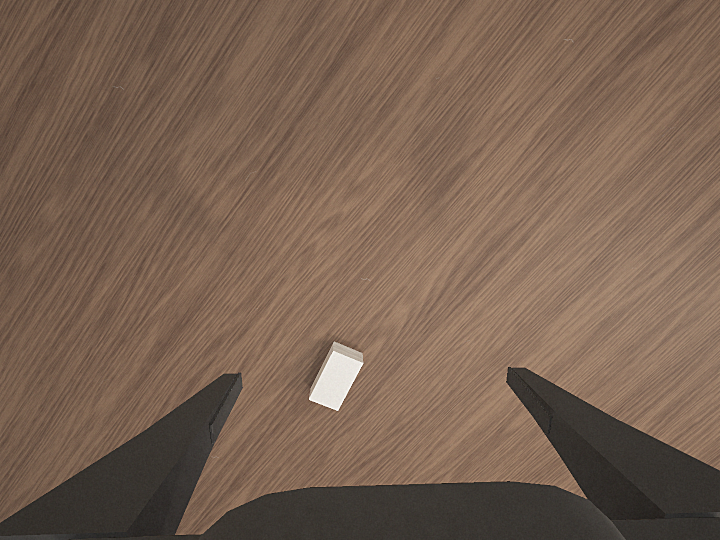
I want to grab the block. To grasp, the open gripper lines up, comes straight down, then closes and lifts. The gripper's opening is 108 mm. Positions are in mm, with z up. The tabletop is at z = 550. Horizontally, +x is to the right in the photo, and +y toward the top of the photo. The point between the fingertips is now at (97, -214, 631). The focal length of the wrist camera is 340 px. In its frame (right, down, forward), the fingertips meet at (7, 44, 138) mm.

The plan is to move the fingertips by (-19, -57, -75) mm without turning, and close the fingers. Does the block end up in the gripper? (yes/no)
yes

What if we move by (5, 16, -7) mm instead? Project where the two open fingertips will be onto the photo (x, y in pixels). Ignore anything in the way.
(256, 335) and (514, 330)

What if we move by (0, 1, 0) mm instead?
(241, 377) and (507, 372)

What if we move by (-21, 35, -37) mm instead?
(214, 271) and (438, 268)

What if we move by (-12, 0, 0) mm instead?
(211, 380) and (477, 374)

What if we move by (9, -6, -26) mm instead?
(278, 358) and (498, 354)

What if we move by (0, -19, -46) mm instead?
(270, 361) and (465, 357)

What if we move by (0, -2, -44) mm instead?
(267, 334) and (469, 331)
